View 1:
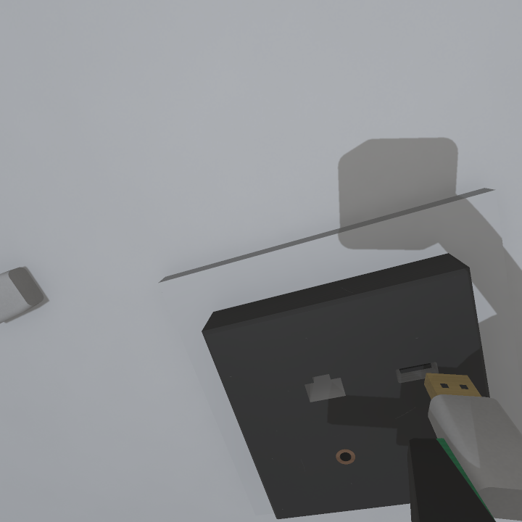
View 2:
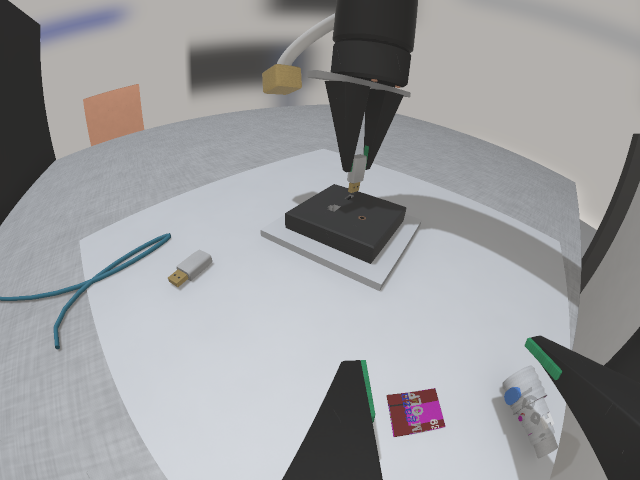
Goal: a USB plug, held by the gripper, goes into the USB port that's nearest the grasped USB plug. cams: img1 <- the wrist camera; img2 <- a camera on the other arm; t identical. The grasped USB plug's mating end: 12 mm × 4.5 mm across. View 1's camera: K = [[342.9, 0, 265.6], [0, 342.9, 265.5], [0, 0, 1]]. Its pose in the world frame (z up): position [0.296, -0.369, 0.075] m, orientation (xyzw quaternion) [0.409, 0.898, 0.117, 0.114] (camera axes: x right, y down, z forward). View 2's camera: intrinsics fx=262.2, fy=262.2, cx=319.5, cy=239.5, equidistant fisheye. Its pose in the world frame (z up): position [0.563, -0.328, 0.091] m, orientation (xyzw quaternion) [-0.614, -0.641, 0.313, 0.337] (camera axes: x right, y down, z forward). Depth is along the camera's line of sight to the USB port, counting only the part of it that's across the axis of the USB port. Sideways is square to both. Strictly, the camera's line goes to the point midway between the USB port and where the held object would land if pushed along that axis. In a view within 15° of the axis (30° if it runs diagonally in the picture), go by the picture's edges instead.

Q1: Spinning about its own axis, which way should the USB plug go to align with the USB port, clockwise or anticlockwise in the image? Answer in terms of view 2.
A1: It should go anticlockwise.

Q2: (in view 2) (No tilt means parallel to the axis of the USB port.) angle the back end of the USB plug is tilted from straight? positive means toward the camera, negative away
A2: +2°

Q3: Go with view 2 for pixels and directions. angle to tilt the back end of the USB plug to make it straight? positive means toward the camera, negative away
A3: -2°

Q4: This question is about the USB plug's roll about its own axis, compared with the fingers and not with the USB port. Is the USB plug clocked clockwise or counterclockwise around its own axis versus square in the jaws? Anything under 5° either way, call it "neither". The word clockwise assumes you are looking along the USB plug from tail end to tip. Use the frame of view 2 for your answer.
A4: neither

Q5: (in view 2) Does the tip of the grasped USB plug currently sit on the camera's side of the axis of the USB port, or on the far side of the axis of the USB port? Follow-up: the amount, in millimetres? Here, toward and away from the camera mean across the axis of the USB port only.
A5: 5.8 mm to the far side

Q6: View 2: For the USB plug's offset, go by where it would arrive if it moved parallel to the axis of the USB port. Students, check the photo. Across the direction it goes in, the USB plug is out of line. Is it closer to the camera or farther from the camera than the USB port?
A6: Farther

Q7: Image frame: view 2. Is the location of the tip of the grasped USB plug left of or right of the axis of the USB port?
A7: Right

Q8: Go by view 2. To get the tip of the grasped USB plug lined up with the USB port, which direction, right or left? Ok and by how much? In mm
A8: 3.6 mm left

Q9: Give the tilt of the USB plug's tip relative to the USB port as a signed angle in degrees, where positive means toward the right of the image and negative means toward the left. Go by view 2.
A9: -2°

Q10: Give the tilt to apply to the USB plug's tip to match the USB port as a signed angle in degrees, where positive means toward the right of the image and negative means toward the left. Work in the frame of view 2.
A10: +2°
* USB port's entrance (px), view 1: [417, 372]
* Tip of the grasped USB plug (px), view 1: [445, 379]
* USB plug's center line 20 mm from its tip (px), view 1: [475, 432]
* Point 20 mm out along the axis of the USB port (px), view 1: [440, 417]
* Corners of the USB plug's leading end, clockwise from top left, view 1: [425, 372], [467, 374], [464, 386], [423, 384]
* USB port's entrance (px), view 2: [349, 197]
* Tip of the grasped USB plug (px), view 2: [353, 191]
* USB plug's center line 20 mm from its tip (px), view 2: [356, 173]
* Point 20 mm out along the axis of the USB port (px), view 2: [351, 178]
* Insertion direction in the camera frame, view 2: [-0.05, 0.82, 0.58]
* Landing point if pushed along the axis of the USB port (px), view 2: [353, 195]
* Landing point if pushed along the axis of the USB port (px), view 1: [439, 370]

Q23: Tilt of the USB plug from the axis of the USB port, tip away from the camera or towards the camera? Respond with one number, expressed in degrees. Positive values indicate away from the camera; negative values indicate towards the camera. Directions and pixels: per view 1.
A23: -2

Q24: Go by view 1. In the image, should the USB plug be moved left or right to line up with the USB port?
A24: Left

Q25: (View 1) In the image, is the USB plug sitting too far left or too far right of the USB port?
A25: Right
